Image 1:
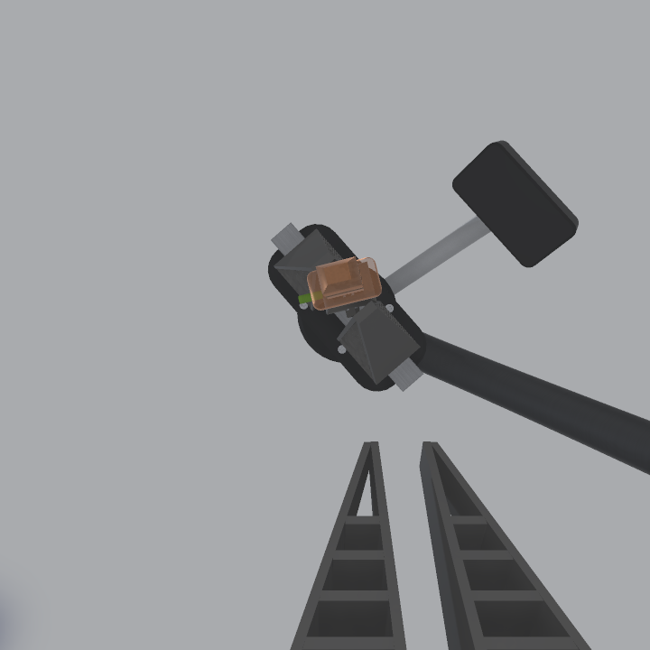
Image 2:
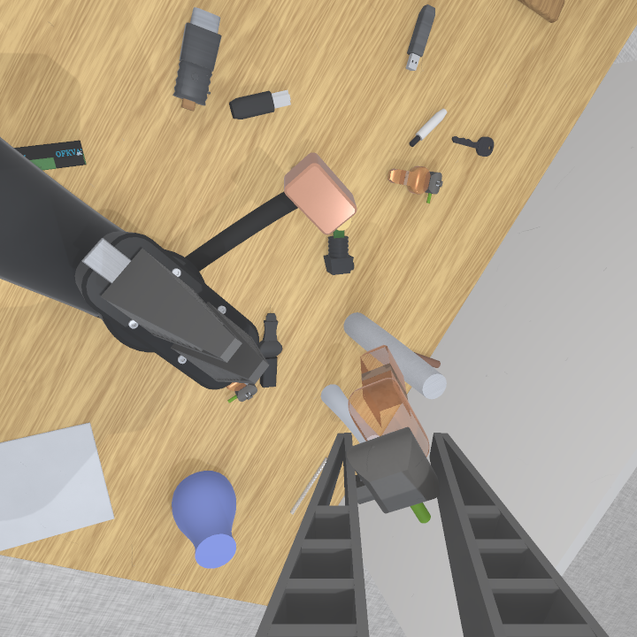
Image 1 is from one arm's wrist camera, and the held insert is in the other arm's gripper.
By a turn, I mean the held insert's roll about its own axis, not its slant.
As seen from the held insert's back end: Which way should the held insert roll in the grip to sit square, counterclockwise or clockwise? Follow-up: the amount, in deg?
Clockwise, 27°
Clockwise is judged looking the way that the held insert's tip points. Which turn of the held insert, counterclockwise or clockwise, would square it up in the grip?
Clockwise
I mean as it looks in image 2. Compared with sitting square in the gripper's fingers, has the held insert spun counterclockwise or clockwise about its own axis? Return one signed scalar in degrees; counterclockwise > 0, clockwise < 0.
27
